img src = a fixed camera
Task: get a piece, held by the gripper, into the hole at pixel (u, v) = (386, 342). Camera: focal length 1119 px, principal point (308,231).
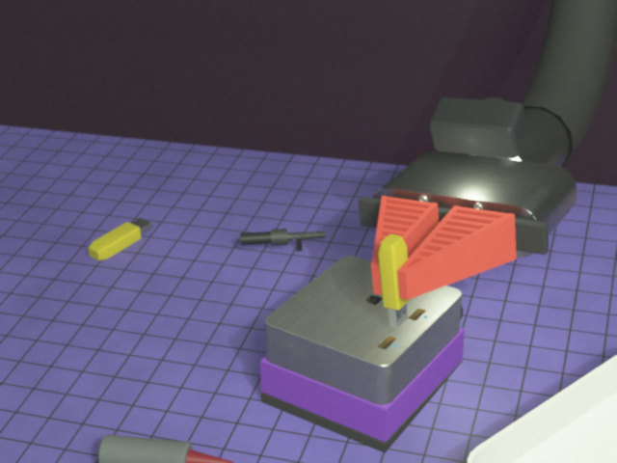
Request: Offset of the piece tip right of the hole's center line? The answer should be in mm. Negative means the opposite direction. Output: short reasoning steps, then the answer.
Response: Tip at (399,322), hole at (386,342)
Gap along the axis ≈ 3.9 mm
Pushed straight in, it lands at (398,328)
Its miss has a component of 11.5 px right
Scale that way ≈ 1.9 px/mm
Offset = 11.5 / 1.9 = 6.1 mm
So: 6.1
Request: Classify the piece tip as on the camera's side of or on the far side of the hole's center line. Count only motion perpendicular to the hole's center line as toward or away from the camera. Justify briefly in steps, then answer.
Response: Tip at (399,322), hole at (386,342)
Gap along the axis ≈ 3.9 mm
Pushed straight in, it lands at (398,328)
Its miss has a component of 14.4 px away from the camera
Scale that way ≈ 1.06 px/mm
Offset = 14.4 / 1.06 = 13.6 mm
So: Far side
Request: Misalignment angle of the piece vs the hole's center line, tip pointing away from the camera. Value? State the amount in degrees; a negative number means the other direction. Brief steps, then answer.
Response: Tip at (399,322)
30 mm back along its center line: (394,273)
If it were straight, that would be at (400,274)
The difference has a component of 1.4 px away from the camera
At about 0.99 px/mm, that's 1.4 / 0.99 = 1.4 mm
Its back end leans asin(1.4 / 30) = 3° that way, so its tip points towards the camera
So: -3
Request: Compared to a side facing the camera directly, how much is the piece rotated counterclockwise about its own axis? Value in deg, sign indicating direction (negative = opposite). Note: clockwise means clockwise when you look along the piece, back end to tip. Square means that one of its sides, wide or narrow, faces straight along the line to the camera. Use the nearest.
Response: -33
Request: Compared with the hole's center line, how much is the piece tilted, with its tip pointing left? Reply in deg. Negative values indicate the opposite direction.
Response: -6
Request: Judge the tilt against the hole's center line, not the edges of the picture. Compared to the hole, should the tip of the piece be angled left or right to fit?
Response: Left.
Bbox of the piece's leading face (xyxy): [389, 316, 408, 329]
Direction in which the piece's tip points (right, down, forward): [0.11, 0.90, 0.43]
